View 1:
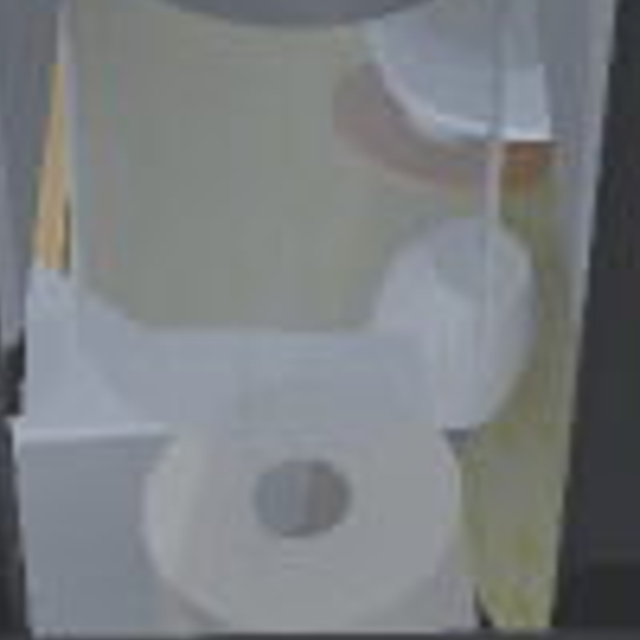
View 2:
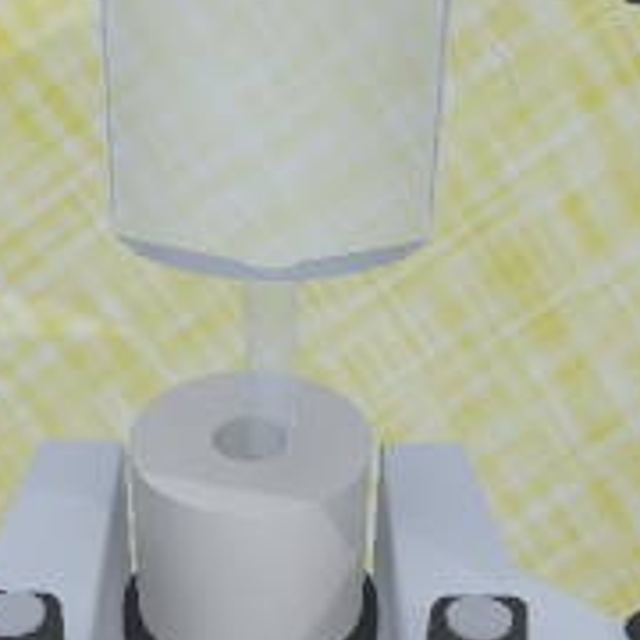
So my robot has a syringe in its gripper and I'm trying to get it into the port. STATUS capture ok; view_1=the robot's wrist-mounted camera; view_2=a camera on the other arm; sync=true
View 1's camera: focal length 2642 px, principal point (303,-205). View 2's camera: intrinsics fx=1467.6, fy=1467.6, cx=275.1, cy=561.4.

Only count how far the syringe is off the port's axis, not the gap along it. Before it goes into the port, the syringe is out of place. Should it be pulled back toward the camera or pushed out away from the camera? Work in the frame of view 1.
Pushed out
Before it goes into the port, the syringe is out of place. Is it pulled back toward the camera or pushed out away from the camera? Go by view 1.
Pulled back
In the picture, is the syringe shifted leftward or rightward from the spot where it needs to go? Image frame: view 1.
It's shifted leftward.
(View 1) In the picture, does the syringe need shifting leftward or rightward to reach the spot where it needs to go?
It needs shifting rightward.
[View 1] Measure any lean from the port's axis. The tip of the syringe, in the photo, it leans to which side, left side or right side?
left
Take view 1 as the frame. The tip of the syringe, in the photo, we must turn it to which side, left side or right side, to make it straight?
right
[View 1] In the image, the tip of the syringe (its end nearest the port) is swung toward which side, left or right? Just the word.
left
